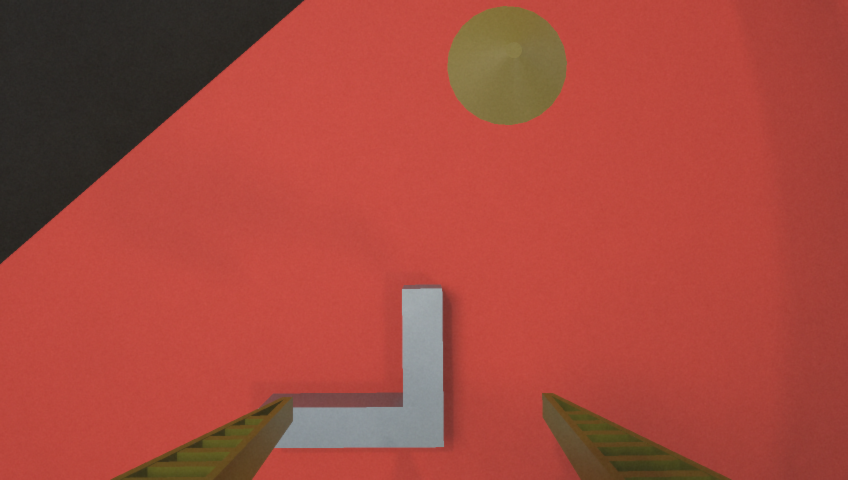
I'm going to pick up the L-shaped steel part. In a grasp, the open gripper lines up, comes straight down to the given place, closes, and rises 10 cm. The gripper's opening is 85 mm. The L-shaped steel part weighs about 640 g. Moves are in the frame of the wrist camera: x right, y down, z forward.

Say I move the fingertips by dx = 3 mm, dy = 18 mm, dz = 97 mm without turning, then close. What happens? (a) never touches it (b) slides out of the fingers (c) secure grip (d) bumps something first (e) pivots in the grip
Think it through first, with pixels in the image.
Open fingertips: (351, 371) and (498, 369)
Their height above the table: 12 mm
Way in: clear.
The fingers overlap it by 10 mm from their tips.
Width at the pads: 21 mm
Once gripped, the pads press on it head-on.
Weight: about 640 g
Center of mass: (381, 389), 27 mm horizontally from the middle of where it's gripped
The pads can hold that.
Answer: c

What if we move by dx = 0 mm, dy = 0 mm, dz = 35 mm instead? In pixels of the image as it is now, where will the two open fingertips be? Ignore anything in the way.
(319, 375) and (518, 371)

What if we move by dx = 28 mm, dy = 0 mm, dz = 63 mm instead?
(390, 356) and (562, 353)

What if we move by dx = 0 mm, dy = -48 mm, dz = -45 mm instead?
(230, 281) and (598, 275)

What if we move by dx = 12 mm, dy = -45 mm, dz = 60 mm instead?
(357, 265) and (532, 262)

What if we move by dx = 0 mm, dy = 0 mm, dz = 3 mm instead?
(295, 405) and (539, 401)

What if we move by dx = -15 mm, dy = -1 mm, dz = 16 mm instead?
(267, 388) and (490, 385)
